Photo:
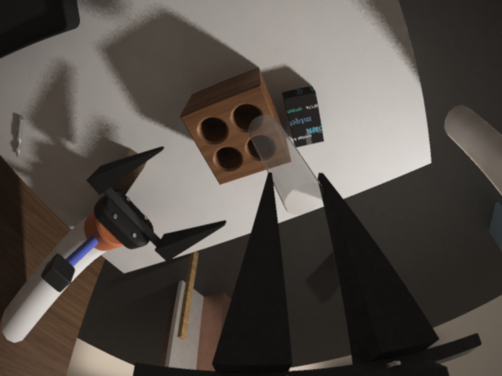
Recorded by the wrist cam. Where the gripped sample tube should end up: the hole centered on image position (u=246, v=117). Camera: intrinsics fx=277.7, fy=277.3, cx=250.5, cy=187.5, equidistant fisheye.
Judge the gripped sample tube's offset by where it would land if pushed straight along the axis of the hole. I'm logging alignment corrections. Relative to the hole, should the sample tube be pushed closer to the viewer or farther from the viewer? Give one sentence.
It should be pushed farther from the viewer.

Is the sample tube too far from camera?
No

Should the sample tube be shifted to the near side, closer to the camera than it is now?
No

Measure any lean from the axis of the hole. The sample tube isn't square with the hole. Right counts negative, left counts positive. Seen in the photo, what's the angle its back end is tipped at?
-15°

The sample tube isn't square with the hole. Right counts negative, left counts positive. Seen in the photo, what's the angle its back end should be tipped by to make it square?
15°

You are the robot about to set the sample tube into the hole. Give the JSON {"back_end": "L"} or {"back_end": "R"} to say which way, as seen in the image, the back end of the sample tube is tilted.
{"back_end": "R"}

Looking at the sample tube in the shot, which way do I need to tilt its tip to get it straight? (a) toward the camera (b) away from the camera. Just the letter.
b

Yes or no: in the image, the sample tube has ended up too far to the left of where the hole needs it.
No
